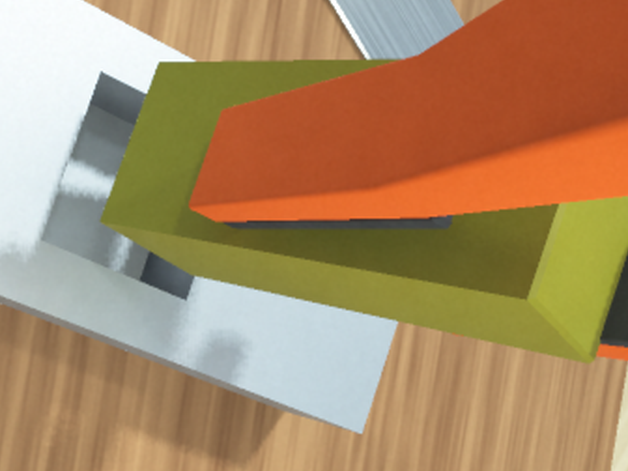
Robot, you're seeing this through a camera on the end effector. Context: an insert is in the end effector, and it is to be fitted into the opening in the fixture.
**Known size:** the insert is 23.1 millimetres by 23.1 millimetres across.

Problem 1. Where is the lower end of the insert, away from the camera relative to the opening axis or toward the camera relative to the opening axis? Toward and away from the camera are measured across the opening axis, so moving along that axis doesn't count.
away
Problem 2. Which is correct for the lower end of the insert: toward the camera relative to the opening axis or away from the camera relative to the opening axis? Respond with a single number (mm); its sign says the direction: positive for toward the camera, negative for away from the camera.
-0.9
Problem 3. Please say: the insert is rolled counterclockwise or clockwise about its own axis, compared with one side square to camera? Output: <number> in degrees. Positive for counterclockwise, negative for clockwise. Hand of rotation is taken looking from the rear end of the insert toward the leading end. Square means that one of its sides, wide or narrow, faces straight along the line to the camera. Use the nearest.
-18
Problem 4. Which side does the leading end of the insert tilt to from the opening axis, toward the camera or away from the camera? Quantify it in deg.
18 deg toward
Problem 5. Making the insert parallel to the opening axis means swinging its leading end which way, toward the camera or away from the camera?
away
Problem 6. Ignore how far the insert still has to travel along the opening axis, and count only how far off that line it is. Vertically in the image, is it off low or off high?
High
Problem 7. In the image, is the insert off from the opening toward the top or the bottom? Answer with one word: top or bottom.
top
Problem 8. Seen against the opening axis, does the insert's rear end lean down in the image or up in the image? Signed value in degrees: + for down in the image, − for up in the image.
10
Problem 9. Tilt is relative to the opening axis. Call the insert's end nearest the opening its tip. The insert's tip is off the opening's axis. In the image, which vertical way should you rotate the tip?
Down
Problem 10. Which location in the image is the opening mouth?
x=144, y=188
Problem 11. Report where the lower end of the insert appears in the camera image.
x=173, y=174
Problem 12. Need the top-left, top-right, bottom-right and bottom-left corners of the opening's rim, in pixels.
x=100, y=70, x=240, y=141, x=186, y=300, x=40, y=240
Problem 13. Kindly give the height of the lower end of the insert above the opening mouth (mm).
6.4
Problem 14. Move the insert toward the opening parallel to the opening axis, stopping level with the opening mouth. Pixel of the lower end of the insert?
x=149, y=176
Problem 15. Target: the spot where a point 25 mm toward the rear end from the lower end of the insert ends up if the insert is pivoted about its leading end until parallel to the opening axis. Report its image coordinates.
x=297, y=161
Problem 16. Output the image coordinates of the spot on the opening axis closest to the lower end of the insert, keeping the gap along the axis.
x=168, y=186
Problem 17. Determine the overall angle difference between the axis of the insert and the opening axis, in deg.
20
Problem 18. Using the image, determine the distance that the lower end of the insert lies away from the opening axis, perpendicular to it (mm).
1.9
